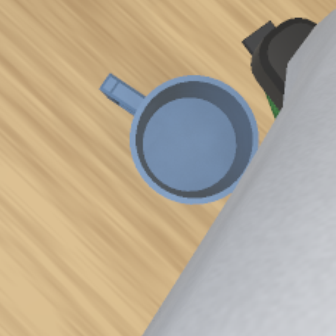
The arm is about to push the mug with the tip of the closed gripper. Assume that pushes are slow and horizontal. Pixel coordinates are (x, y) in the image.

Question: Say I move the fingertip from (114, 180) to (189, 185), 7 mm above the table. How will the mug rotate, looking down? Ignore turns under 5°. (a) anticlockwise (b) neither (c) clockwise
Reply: a

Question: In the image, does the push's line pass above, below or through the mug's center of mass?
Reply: Below it

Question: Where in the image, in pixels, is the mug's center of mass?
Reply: (183, 137)

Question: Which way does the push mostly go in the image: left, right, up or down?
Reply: right
